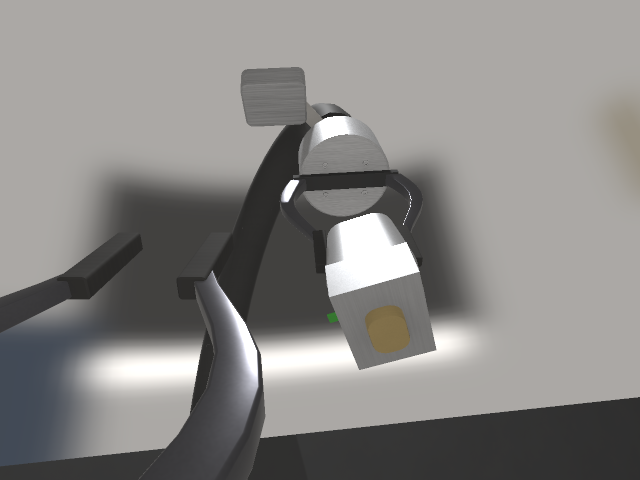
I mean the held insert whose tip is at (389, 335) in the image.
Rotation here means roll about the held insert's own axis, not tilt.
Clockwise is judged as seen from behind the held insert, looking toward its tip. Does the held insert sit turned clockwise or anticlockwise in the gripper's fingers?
clockwise
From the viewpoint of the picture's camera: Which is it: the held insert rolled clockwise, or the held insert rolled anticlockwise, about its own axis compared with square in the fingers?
anticlockwise
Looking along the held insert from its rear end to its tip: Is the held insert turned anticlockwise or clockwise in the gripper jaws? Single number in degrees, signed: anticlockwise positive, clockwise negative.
-15.9
